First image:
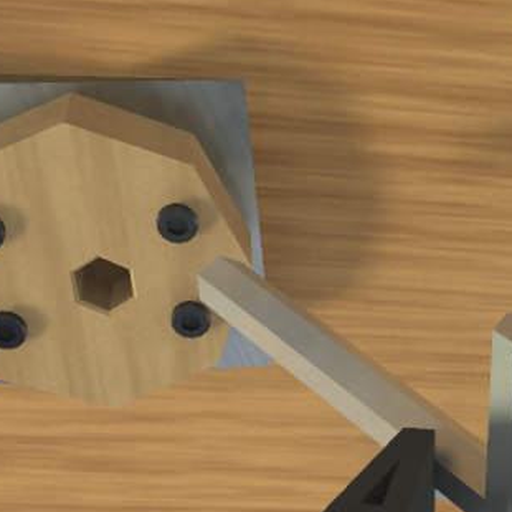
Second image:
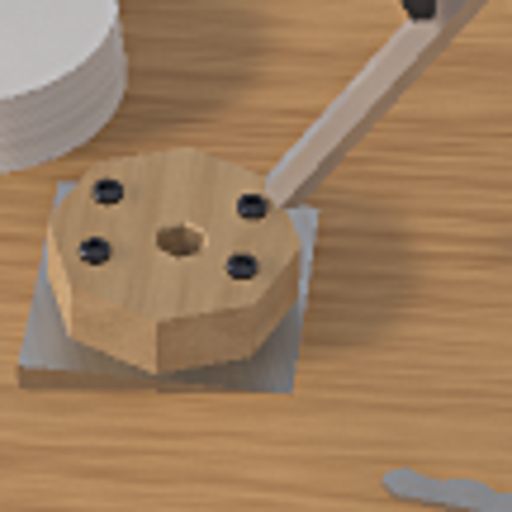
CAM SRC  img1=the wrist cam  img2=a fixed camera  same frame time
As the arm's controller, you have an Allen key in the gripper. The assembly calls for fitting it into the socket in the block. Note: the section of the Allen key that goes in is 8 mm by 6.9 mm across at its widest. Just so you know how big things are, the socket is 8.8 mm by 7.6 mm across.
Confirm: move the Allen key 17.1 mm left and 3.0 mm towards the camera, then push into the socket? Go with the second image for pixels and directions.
Not yet. Tilt the Allen key's tail end 29° left and 5° away from the camera, pivoting on its tip. Then make that move, and guide it straight in.
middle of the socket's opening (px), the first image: [104, 285]
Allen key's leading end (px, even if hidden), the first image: [219, 279]
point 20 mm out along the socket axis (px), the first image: [93, 350]
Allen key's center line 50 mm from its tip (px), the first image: [428, 441]
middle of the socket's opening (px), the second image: [181, 239]
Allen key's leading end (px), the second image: [280, 194]
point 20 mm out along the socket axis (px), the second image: [184, 155]
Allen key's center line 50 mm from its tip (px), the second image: [435, 24]
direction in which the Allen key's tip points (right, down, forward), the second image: [-0.53, 0.55, 0.64]
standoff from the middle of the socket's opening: 9.2 mm
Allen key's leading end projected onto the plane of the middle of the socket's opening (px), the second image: [278, 232]
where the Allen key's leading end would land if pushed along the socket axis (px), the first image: [219, 252]

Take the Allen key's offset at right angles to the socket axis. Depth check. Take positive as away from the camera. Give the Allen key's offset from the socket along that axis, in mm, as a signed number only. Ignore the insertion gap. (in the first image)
-7.7

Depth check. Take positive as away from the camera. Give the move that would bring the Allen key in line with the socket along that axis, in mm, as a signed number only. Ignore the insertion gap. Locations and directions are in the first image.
+7.7
